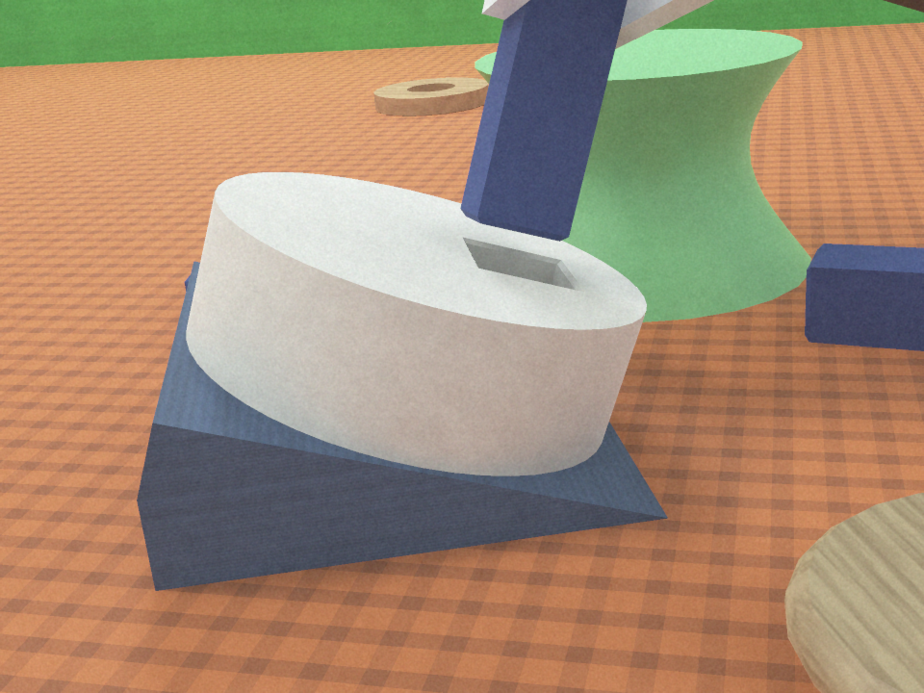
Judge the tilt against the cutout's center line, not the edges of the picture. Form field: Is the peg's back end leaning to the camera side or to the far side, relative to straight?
The back end leans 9° to the far side.

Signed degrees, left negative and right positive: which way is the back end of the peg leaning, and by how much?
-3°

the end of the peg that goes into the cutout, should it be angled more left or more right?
left

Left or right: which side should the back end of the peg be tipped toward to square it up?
Right

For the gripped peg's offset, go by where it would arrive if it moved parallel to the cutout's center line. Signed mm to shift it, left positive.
-3.8 mm

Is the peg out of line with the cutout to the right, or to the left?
left

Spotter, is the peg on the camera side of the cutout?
No

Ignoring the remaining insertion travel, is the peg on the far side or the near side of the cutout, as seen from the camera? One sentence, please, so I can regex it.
It is on the far side.

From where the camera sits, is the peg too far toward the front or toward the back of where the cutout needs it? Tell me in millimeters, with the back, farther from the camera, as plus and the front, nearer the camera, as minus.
+3.4 mm
